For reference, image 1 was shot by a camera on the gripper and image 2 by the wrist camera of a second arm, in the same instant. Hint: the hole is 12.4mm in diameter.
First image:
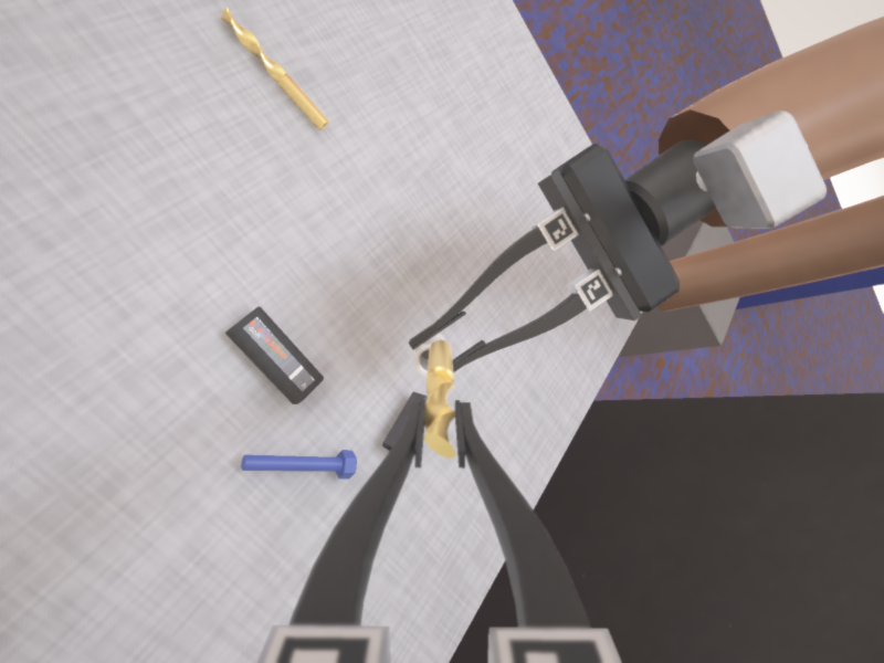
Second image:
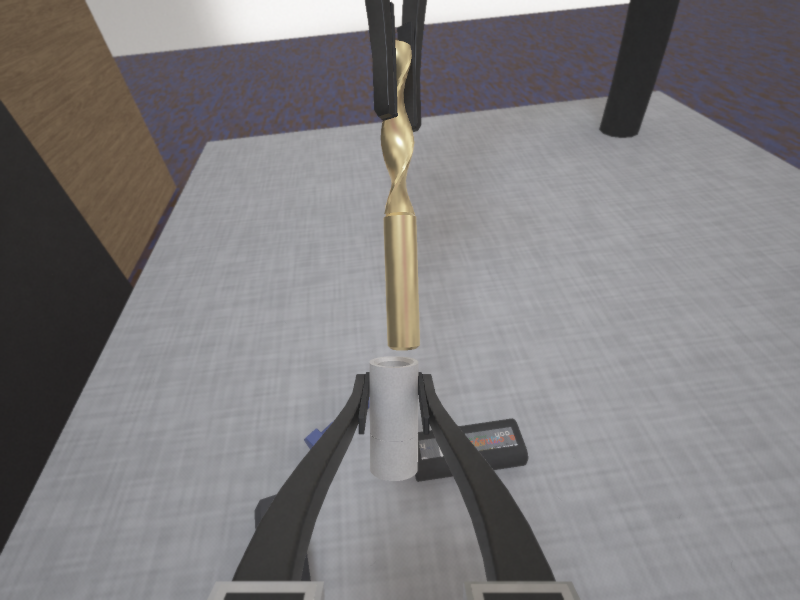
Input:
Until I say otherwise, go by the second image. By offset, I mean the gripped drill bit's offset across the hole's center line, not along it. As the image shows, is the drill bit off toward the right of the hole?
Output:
Yes

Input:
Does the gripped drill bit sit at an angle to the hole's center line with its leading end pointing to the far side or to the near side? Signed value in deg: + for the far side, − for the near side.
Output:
-3

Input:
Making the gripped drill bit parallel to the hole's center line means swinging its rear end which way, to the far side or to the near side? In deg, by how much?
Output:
Near side, 3 deg

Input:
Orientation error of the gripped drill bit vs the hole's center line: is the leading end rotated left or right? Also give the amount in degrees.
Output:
Right, 2 deg

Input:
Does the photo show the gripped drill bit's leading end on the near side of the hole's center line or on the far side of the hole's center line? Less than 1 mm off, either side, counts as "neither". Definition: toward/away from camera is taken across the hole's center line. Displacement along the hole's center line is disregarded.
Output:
Near side

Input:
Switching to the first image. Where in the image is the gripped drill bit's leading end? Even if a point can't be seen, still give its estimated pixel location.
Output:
(440,350)

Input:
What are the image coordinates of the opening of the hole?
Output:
(430,360)

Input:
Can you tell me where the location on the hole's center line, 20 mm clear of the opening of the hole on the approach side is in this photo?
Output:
(430,370)

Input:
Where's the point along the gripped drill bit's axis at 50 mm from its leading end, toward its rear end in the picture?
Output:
(440,384)

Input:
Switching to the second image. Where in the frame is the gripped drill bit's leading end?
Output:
(403,348)

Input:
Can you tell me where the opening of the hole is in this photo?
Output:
(393,361)

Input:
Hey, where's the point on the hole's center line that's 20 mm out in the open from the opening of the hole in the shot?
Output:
(393,307)

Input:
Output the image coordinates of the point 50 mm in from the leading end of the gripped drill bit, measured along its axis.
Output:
(399,202)

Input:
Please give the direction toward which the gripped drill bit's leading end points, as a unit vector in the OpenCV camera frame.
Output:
[0.03, 1.00, 0.05]

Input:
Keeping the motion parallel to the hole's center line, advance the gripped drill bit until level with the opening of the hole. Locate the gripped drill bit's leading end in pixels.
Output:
(403,367)

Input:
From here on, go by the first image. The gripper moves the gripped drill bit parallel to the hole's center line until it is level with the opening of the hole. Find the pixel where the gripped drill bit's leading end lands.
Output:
(440,347)

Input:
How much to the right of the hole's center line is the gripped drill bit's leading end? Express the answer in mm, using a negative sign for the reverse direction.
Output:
4.9

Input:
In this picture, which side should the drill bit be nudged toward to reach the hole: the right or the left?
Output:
It should be nudged toward the left.
